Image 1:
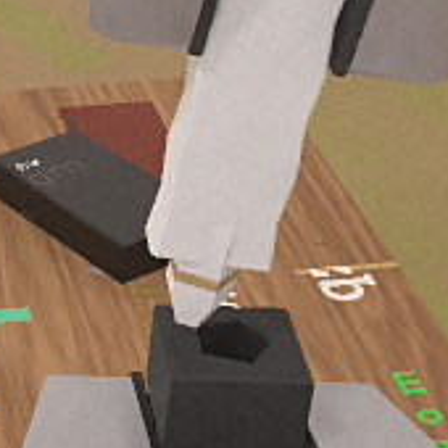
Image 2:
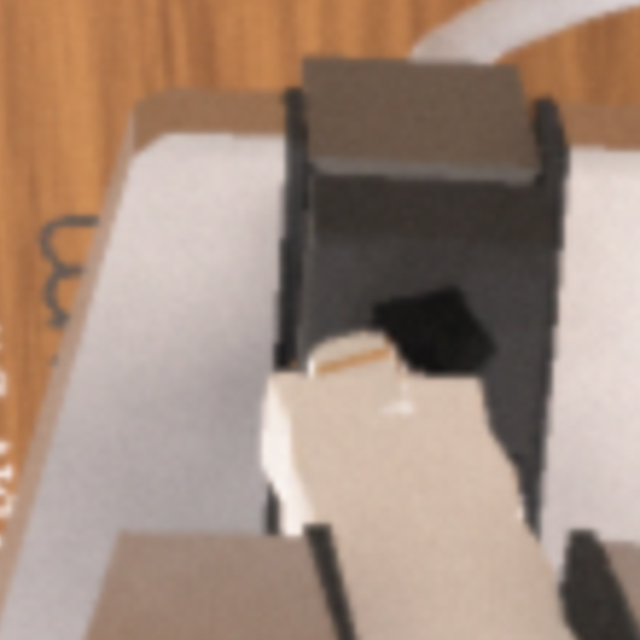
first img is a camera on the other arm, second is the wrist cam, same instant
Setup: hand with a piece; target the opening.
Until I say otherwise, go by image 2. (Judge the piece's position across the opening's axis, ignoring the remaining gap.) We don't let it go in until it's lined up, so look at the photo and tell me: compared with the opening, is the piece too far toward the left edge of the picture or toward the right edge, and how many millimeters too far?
Toward the left edge, 3 mm

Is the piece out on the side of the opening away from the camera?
No

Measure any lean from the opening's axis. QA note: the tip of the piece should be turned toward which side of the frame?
Right

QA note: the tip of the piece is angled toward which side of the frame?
Left
